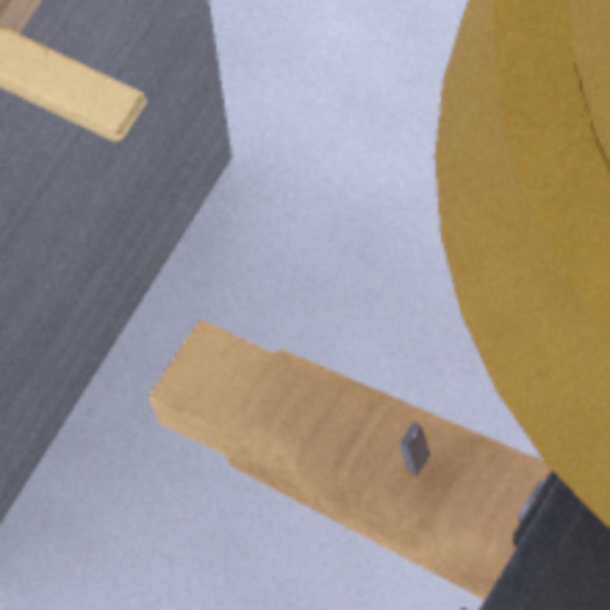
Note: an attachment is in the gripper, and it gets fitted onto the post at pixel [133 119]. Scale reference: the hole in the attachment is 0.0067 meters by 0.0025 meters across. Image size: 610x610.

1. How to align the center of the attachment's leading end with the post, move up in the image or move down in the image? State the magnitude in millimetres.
23 mm up
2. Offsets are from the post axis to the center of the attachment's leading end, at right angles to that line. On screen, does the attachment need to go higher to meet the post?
Yes
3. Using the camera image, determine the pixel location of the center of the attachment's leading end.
(178, 370)
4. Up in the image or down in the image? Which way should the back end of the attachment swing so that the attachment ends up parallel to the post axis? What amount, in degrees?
1° down
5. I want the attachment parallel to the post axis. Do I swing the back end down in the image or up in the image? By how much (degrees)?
1° down
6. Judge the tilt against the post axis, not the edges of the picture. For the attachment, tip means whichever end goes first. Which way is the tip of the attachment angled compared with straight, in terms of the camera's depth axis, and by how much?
Away from the camera, 7°
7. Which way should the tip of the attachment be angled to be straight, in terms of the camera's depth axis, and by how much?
Toward the camera, 7°
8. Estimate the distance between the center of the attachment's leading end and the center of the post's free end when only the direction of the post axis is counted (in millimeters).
11
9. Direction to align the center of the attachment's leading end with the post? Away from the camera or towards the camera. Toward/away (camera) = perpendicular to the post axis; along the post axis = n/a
Towards
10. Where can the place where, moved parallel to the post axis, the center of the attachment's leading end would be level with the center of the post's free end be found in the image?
(93, 328)
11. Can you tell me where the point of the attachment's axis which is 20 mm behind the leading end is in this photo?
(328, 442)
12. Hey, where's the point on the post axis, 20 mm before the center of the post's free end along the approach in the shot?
(293, 196)
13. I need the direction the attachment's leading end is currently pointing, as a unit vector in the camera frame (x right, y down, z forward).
[-0.87, -0.35, 0.34]
